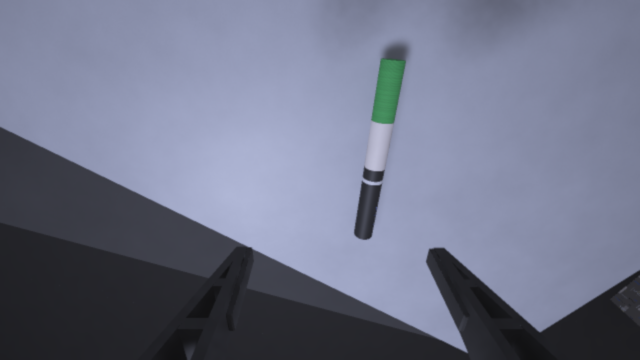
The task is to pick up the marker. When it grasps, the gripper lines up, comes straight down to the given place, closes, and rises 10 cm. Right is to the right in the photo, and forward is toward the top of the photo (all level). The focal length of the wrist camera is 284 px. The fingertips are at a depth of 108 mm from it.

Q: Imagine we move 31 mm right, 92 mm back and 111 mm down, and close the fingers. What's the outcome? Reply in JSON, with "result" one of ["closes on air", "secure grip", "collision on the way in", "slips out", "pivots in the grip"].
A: {"result": "closes on air"}

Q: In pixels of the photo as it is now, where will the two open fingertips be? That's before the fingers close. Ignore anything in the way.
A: [324, 246] and [400, 246]

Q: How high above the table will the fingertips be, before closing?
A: 11 mm
